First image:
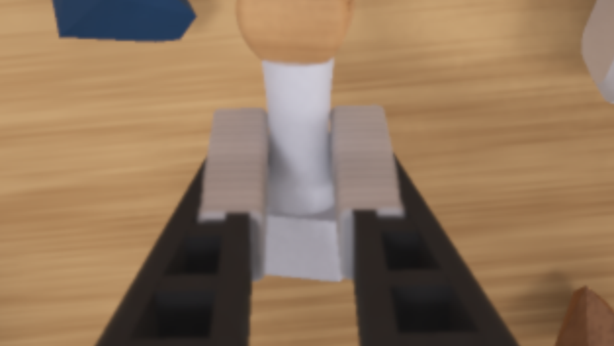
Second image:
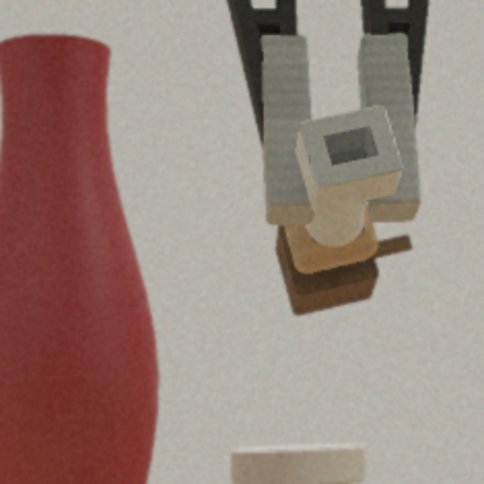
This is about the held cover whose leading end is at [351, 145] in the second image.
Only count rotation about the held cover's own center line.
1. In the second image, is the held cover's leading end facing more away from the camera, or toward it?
Toward
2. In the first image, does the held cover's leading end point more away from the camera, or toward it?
Away
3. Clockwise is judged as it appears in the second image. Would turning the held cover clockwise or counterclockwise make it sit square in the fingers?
Clockwise
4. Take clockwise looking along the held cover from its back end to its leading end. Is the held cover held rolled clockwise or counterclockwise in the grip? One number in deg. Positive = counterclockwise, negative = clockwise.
-12.1
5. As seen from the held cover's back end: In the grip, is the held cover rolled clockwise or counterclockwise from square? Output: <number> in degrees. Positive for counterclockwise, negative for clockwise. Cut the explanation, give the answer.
-12.1
